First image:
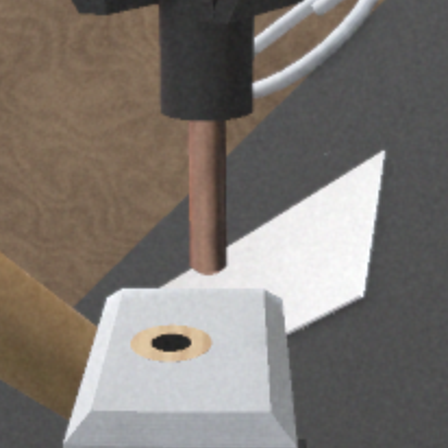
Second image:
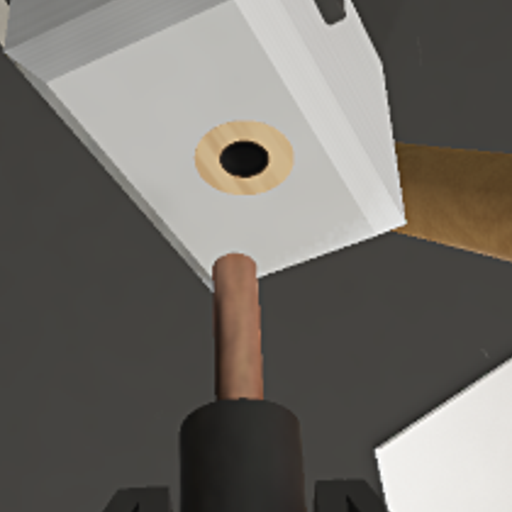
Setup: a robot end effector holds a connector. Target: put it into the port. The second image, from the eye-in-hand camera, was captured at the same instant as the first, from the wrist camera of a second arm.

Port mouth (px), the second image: (244, 159)
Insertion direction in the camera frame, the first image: [0.00, 0.97, 0.23]
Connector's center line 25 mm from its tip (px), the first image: (206, 43)
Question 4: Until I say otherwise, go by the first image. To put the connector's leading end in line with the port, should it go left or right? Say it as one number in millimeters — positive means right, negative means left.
-4.2
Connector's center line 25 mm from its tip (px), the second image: (243, 507)
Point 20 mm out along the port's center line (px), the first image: (166, 163)
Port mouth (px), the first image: (171, 342)
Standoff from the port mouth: 6.3 mm
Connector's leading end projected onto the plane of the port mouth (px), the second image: (232, 211)
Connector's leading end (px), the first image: (208, 270)
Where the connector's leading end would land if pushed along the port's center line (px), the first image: (209, 322)
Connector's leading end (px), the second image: (234, 263)
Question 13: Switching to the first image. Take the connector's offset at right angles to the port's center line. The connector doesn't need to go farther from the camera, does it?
No, it doesn't.
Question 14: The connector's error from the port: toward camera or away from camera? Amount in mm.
Away from camera, 5.0 mm.
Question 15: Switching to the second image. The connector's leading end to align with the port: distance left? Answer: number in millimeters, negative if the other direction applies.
-1.2
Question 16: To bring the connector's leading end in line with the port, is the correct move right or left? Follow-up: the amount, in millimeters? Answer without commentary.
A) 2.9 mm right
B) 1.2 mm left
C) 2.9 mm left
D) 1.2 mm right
D
